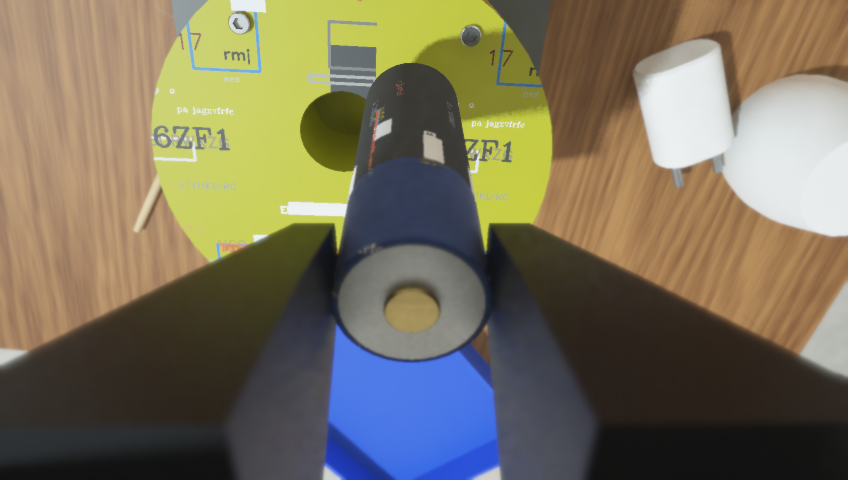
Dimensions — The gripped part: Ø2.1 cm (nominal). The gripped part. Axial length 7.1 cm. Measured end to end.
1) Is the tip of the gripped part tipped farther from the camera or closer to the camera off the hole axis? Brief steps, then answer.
If it were straight, the gripped part would be seen about 18° from end-on
It's seen about 21° from end-on
Its rear end leans 21 - 18 = 3° farther from the camera, so its tip points closer to the camera
Answer: closer
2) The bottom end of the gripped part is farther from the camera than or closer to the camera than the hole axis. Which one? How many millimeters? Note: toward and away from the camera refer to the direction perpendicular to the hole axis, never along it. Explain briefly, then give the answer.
Tip at (411, 108), hole at (342, 132)
Gap along the axis ≈ 14.5 mm
Pushed straight in, it lands at (410, 89)
Its miss has a component of 50.3 px closer to the camera
Scale that way ≈ 3.83 px/mm
Offset = 50.3 / 3.83 = 13.1 mm
Answer: closer, 13.1 mm
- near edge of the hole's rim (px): (345, 91)
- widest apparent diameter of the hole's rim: 86 px
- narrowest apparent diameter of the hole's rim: 79 px
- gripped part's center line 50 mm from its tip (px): (412, 224)
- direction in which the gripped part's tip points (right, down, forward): [-0.02, -0.55, 0.84]
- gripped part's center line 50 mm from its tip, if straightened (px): (419, 211)
